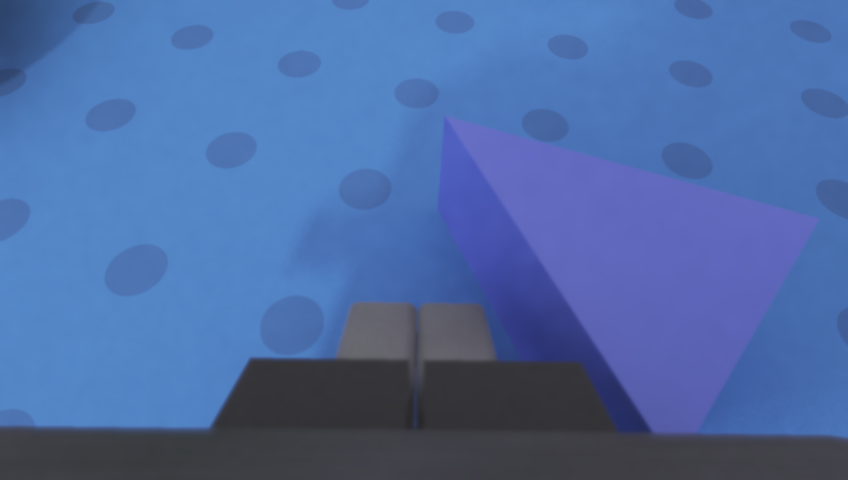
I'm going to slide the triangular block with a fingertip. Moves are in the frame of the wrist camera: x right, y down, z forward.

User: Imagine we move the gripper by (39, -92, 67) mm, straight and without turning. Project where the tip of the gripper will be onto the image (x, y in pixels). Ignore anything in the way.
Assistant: (525, 45)

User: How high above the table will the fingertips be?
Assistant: 7 mm

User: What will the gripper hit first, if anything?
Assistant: The triangular block

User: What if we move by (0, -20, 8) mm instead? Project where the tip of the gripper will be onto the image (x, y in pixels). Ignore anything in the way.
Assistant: (417, 245)
